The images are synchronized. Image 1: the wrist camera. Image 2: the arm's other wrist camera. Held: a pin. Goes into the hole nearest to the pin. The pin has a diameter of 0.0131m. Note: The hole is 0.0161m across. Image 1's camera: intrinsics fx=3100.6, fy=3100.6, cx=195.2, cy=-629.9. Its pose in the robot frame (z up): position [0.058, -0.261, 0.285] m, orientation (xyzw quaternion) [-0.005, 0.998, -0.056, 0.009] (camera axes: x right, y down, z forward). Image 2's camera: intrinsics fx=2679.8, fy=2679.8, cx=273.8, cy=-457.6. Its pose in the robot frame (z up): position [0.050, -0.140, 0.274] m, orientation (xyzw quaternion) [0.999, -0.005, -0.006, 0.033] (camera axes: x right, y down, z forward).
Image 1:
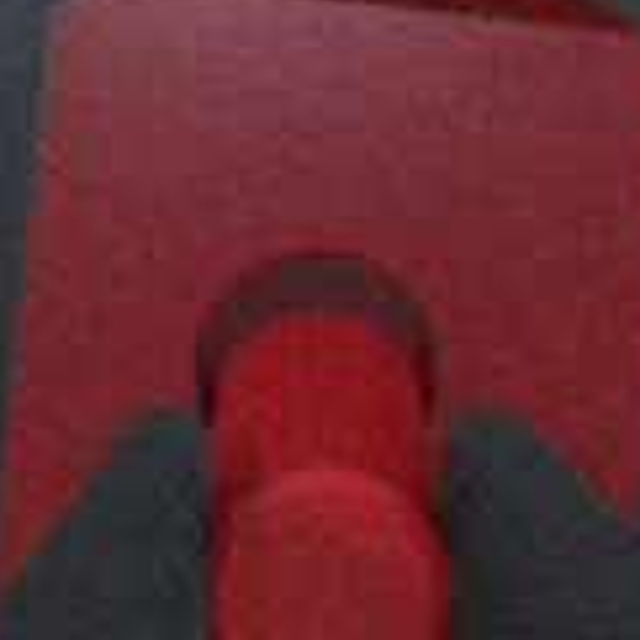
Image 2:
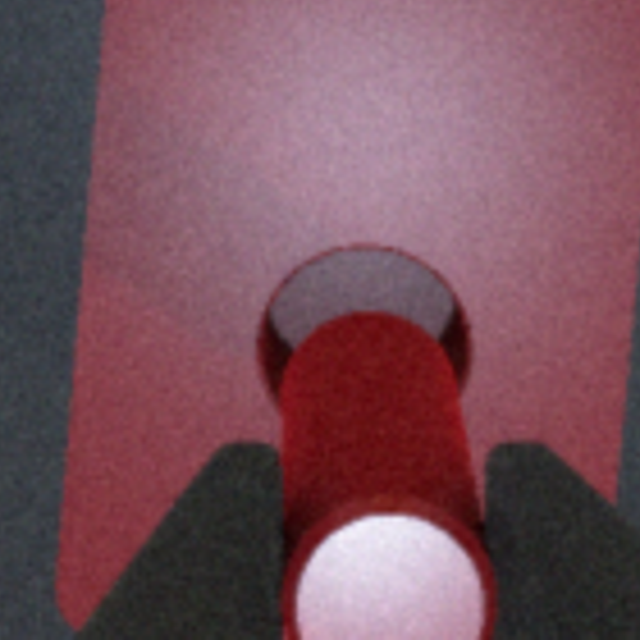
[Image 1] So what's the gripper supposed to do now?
Swing the pin's tail end 2.2° toward the top of the picture, pivoting on its tip. Then push it straight in.
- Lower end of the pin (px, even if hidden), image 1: [318, 411]
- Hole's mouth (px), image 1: [317, 378]
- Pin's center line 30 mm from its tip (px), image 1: [324, 554]
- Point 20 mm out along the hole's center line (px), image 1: [324, 448]
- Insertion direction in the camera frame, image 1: [0.02, 0.11, 0.99]
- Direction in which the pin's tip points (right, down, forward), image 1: [0.03, 0.07, 1.00]
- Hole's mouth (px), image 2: [364, 350]
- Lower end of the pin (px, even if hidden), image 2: [368, 393]
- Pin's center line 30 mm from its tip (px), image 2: [384, 555]
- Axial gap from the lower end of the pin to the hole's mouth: 9.1 mm
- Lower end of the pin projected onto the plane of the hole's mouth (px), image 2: [366, 348]
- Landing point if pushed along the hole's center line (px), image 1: [315, 381]
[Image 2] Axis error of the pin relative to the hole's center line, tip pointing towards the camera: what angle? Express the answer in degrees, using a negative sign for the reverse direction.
-2.2
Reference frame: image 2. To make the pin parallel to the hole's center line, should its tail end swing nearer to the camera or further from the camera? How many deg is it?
Further, 2.2°
